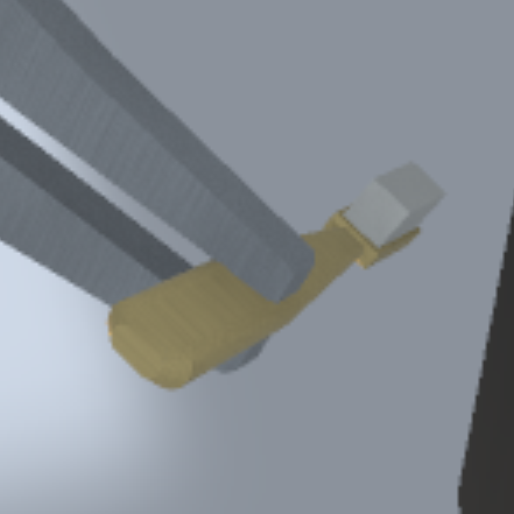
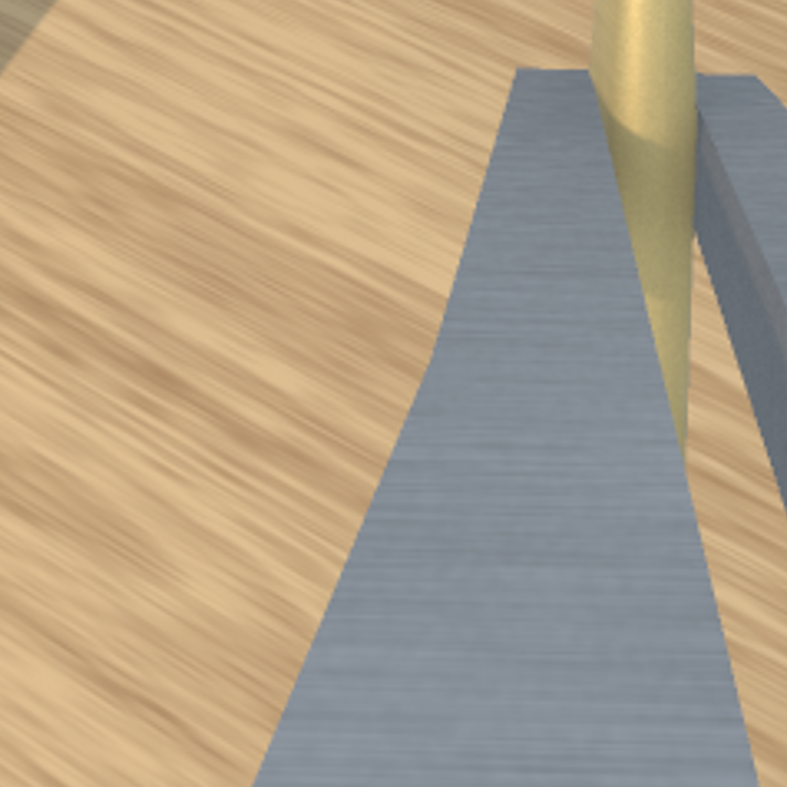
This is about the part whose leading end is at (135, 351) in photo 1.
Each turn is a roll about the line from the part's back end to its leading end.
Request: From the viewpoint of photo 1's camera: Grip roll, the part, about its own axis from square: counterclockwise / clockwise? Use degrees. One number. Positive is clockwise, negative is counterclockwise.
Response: 8.2
